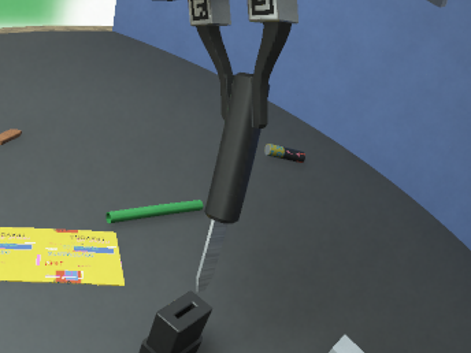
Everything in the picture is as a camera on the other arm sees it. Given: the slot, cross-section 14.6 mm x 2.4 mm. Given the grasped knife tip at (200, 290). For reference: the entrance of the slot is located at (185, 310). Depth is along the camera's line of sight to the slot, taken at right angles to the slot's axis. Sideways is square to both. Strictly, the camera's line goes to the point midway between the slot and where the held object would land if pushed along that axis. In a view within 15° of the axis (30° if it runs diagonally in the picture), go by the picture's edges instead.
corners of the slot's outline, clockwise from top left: (174, 314), (192, 302), (196, 305), (178, 317)
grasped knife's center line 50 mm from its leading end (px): (227, 192)
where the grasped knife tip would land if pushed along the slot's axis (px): (196, 300)
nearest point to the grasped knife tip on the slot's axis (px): (189, 300)
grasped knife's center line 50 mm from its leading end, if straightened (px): (233, 206)
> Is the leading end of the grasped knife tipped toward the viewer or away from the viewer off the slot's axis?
toward
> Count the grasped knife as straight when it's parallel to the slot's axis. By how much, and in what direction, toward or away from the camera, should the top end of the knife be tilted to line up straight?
19.3° toward the camera
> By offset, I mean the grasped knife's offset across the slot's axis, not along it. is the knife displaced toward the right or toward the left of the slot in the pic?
toward the right
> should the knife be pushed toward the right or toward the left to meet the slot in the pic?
toward the left
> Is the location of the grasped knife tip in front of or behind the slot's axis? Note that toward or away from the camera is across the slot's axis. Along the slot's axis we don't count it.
behind
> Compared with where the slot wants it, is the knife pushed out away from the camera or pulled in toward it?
Pushed out
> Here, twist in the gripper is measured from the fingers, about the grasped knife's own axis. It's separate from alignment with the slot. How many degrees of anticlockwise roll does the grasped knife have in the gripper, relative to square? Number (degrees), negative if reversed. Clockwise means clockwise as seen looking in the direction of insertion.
+19.7
